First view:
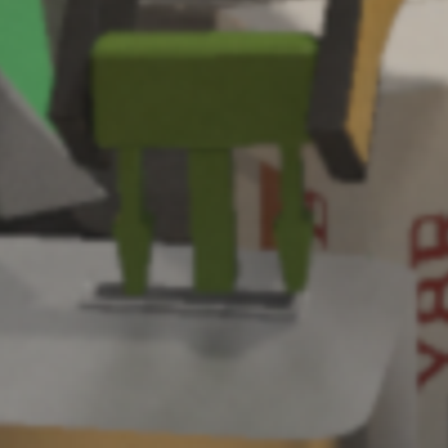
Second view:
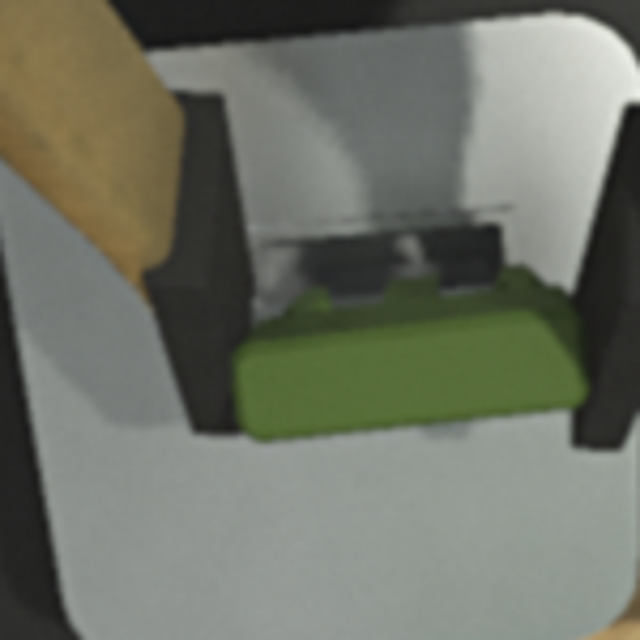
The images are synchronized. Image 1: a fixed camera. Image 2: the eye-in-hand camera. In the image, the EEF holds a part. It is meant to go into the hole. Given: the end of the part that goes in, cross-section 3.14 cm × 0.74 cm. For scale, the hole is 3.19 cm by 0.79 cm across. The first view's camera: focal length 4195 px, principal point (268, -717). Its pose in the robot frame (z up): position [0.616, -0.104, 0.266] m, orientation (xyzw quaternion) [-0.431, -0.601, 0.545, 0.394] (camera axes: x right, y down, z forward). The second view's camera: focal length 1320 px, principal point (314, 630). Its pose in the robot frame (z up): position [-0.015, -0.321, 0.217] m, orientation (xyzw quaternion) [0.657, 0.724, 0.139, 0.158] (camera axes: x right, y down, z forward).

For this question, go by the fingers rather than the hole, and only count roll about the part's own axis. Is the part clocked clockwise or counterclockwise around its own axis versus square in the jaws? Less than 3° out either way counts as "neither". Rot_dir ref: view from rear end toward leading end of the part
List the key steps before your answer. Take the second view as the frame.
Across its leading end, its midline runs from (306, 319) to (529, 292)
Square in the fingers, that would run from (305, 302) to (529, 310)
So it's rolled about 9° counterclockwise
Final answer: Counterclockwise

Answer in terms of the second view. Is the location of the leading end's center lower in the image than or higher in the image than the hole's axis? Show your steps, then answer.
Leading end at (416, 306), hole at (378, 263)
Gap along the axis ≈ 3.4 mm
Pushed straight in, it lands at (415, 301)
Its miss has a component of 37.4 px down in the image
Scale that way ≈ 7.98 px/mm
Offset = 37.4 / 7.98 = 4.7 mm
Final answer: Lower

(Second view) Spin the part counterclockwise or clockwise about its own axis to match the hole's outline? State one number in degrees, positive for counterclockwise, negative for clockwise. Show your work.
Across its leading end, its midline runs from (306, 319) to (529, 292)
Matched to the hole, that would run from (305, 313) to (529, 298)
So it's rolled about 3° counterclockwise
Final answer: -3

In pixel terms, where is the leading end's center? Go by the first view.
(216, 286)

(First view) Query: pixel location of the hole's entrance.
(194, 295)

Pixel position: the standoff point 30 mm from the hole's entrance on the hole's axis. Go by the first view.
(194, 109)

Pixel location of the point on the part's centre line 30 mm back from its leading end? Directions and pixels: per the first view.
(208, 98)

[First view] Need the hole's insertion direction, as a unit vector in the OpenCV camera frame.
[0.00, 1.00, 0.10]

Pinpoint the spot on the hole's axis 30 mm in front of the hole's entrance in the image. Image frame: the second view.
(378, 307)

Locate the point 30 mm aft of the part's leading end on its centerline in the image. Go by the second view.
(409, 358)

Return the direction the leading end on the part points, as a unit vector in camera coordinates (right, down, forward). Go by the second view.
[0.09, -0.41, 0.91]

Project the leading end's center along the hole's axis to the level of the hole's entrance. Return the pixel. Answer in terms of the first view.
(216, 307)
